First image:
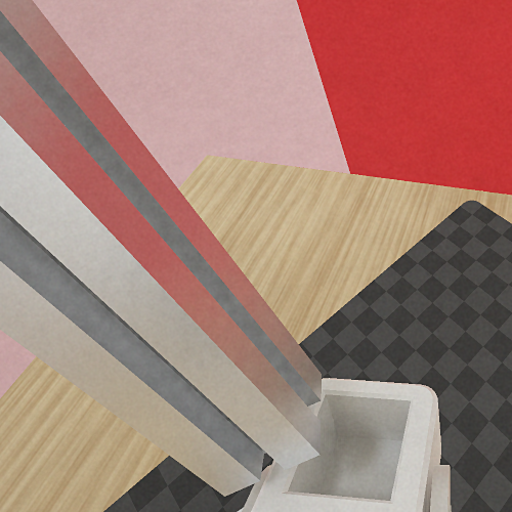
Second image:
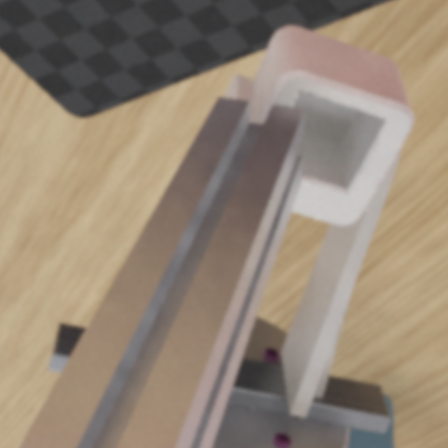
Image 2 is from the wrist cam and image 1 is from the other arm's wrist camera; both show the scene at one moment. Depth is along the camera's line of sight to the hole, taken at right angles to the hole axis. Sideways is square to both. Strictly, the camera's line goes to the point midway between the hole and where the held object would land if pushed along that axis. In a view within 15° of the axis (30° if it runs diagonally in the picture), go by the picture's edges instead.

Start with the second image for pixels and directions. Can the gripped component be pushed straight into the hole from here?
Not yet. Tilt the gripped component's rear end 14.2° right and 4.3° to the far side, pivoting on its tip. Twist it 20.7° clockwise, as seen from its rear end. Shift the gripped component 0.015 m right and 0.006 m to the far side. Then slide it straight in.
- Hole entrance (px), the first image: (354, 440)
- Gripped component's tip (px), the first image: (277, 429)
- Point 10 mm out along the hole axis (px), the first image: (347, 415)
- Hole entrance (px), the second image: (325, 143)
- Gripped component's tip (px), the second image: (260, 140)
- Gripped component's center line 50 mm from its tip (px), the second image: (197, 282)
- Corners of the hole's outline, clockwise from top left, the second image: (300, 92), (387, 121), (348, 191), (265, 165)
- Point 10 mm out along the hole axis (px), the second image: (329, 168)
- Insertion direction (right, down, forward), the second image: [0.00, -0.48, 0.88]
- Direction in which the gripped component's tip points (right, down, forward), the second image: [0.25, -0.42, 0.87]
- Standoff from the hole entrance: 0.005 m
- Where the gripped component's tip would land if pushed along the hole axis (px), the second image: (259, 128)
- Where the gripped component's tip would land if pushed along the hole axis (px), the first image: (283, 441)
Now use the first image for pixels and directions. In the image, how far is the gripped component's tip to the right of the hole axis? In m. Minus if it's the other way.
-0.014
